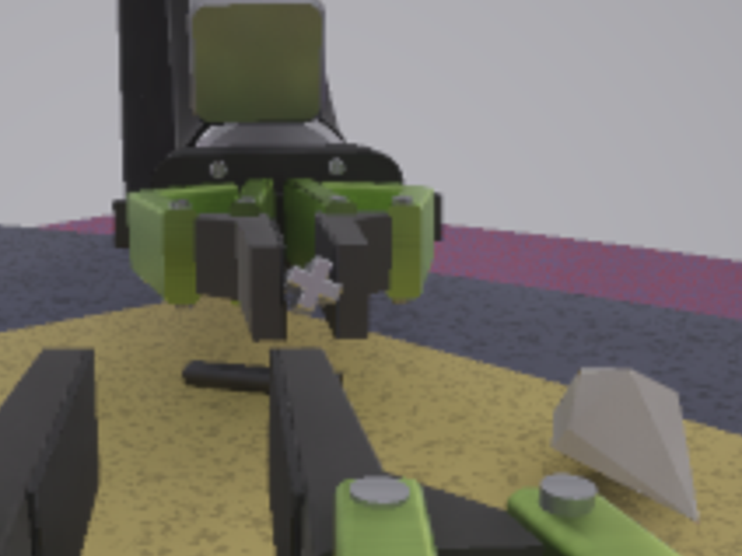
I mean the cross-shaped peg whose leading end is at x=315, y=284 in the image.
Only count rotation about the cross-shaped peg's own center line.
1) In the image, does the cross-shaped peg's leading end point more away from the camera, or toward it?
toward
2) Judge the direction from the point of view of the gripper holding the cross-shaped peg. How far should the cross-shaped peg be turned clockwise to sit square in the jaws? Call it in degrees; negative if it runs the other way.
24
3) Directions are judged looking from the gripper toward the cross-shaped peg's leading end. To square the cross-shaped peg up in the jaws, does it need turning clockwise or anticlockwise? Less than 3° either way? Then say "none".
clockwise
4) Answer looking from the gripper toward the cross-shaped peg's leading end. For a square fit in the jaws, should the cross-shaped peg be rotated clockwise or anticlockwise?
clockwise
